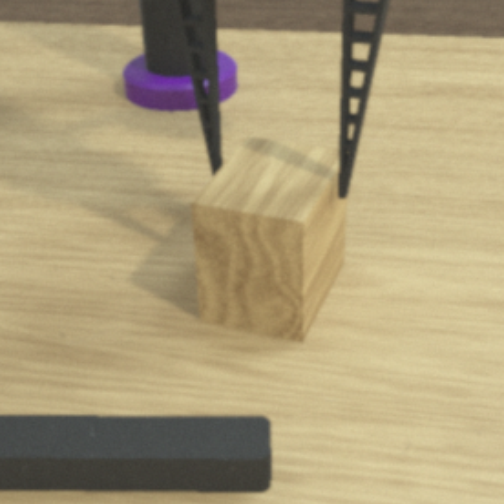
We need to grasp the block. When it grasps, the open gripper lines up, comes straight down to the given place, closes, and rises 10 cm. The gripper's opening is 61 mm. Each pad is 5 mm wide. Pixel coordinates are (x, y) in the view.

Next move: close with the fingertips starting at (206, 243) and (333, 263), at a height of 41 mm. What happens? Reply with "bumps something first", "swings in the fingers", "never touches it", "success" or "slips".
bumps something first
